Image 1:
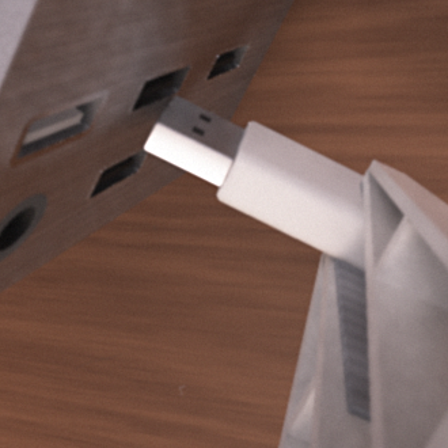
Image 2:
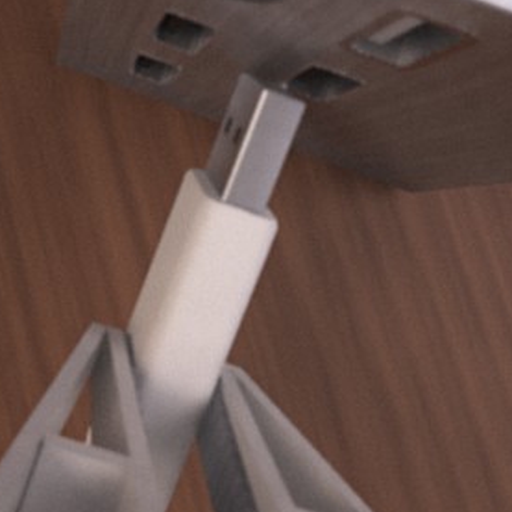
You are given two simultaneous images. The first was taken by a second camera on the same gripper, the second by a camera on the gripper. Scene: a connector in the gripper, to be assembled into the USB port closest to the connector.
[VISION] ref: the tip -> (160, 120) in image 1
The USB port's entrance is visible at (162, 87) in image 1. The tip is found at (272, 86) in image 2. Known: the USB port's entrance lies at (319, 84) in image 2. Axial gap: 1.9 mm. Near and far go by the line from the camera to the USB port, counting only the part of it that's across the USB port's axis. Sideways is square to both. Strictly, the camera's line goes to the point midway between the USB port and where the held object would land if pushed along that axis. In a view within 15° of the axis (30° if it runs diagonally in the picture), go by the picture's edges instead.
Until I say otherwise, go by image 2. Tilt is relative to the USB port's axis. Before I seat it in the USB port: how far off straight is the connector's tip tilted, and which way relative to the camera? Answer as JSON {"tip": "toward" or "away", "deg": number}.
{"tip": "toward", "deg": 17}
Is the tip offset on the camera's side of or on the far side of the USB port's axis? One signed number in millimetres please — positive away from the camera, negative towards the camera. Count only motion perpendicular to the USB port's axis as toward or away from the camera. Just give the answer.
-1
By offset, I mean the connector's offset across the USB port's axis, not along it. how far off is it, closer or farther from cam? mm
closer, 1 mm
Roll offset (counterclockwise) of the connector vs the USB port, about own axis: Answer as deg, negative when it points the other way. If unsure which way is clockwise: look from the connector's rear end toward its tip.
-4
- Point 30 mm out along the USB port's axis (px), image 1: (336, 208)
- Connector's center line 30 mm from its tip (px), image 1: (343, 211)
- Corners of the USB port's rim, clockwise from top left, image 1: (145, 80), (191, 64), (177, 92), (130, 112)
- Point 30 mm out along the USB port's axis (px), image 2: (230, 367)
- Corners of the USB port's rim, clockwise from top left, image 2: (279, 85), (314, 64), (365, 83), (324, 101)
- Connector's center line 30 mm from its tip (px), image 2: (172, 346)
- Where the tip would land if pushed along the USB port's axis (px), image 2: (278, 69)
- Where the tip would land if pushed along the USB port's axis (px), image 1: (149, 112)
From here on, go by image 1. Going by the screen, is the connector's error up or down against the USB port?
The error is down on the screen.
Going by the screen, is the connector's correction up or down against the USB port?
The correction is up on the screen.
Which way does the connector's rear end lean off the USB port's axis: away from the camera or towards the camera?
Away
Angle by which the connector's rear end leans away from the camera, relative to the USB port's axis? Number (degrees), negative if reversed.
15
